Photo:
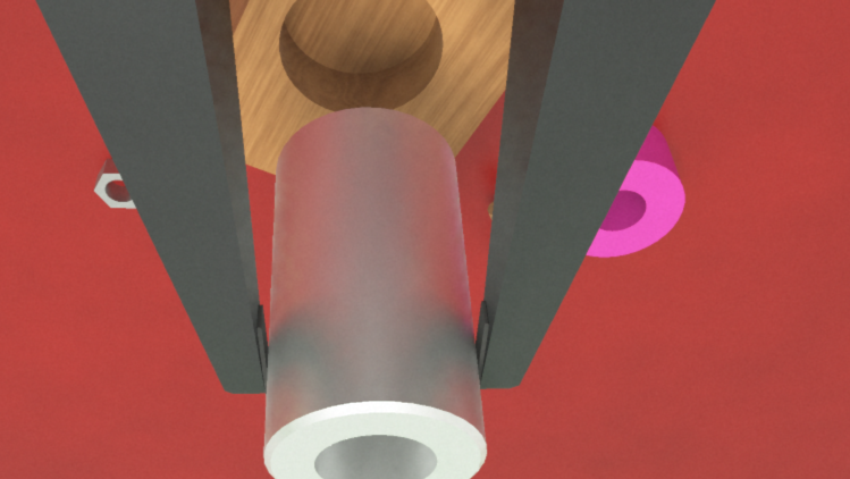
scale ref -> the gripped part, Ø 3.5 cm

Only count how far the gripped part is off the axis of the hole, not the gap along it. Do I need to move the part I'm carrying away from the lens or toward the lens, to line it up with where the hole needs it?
I need to move it away from the lens.
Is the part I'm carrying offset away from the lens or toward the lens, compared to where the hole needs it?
It's offset toward the lens.
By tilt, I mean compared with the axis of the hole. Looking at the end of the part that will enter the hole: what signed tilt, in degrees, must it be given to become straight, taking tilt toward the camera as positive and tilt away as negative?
-5°
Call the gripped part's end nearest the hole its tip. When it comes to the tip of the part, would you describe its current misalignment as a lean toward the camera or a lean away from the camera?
Toward
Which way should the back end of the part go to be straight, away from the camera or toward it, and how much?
Toward the camera, 5 degrees.
